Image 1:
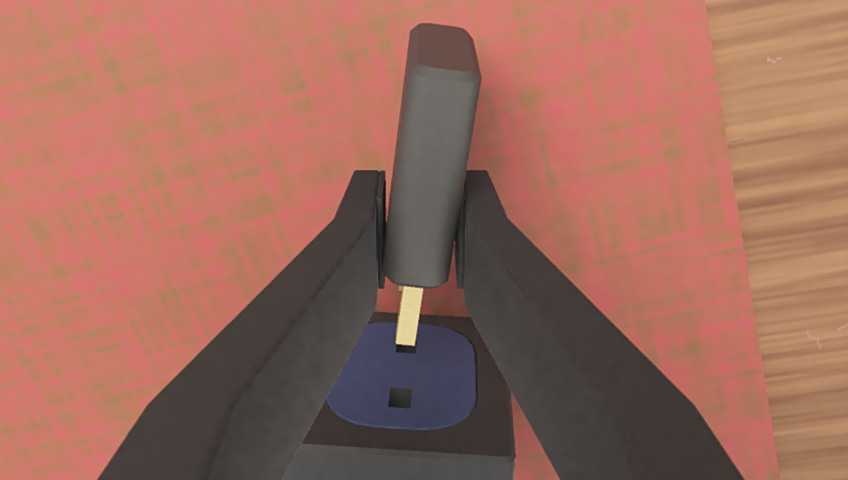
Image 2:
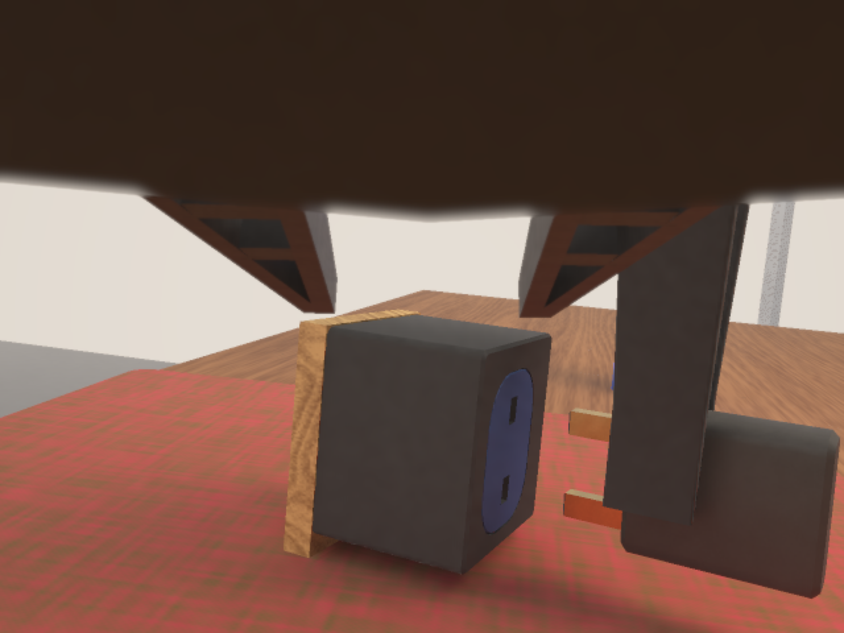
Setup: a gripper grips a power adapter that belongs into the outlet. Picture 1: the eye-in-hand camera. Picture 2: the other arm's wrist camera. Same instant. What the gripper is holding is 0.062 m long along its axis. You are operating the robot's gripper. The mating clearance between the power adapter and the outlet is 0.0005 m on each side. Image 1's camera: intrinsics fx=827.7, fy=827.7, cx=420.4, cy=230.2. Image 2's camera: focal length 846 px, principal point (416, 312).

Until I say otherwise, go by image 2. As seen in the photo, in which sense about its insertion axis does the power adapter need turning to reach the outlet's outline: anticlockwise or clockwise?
clockwise

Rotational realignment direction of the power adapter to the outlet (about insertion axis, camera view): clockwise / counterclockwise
clockwise

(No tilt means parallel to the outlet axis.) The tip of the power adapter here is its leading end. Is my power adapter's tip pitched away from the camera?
Yes.

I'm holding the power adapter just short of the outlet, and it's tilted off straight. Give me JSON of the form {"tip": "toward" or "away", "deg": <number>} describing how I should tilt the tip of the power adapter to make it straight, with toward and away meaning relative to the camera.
{"tip": "toward", "deg": 5}

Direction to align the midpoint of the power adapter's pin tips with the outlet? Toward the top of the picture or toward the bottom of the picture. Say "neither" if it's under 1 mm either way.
neither

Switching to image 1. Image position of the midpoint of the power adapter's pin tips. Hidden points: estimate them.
(406, 311)

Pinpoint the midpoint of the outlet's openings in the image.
(403, 370)

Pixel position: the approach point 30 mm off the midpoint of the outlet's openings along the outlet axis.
(407, 258)

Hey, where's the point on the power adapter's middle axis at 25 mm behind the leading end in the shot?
(420, 214)

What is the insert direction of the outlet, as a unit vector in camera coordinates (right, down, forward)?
[-0.04, 0.90, 0.42]

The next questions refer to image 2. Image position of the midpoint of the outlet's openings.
(509, 450)

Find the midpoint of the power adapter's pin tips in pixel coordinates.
(568, 461)

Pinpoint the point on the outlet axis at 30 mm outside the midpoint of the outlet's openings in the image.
(620, 472)

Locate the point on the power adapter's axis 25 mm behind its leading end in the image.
(663, 481)

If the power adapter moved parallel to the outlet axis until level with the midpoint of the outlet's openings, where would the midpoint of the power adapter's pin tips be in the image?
(509, 449)

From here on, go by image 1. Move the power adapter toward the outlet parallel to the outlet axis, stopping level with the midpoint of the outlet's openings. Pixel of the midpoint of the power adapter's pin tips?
(403, 370)
